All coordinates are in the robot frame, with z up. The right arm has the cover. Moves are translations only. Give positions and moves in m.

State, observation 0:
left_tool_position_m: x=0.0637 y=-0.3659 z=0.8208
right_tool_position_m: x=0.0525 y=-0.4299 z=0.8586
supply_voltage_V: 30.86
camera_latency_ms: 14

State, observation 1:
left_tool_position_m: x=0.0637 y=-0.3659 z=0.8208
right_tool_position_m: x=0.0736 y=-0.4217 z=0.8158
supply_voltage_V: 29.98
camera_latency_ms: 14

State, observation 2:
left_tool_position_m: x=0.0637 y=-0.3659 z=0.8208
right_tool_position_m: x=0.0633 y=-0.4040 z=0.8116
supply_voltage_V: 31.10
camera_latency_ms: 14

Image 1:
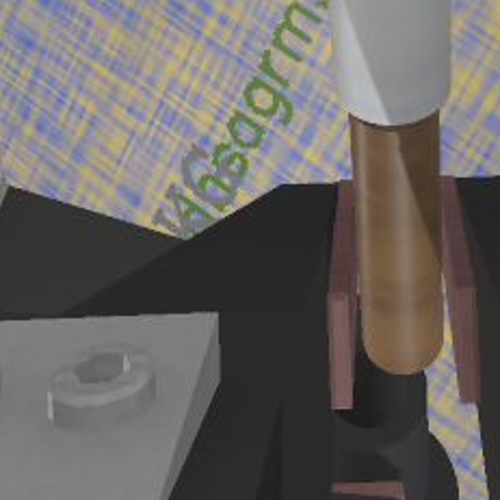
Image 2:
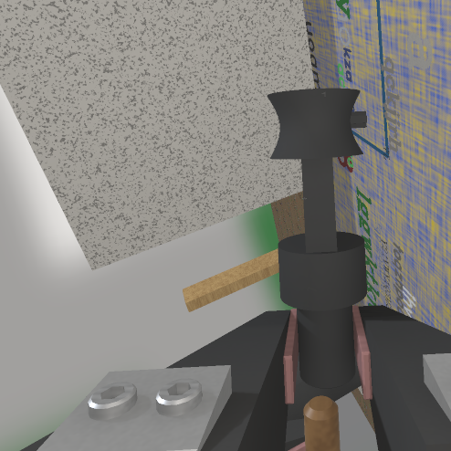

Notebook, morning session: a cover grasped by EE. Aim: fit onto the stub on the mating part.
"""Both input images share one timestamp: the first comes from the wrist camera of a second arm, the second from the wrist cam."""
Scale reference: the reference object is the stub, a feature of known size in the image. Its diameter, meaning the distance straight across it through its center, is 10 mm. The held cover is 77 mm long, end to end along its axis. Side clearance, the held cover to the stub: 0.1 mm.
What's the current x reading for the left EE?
0.0637
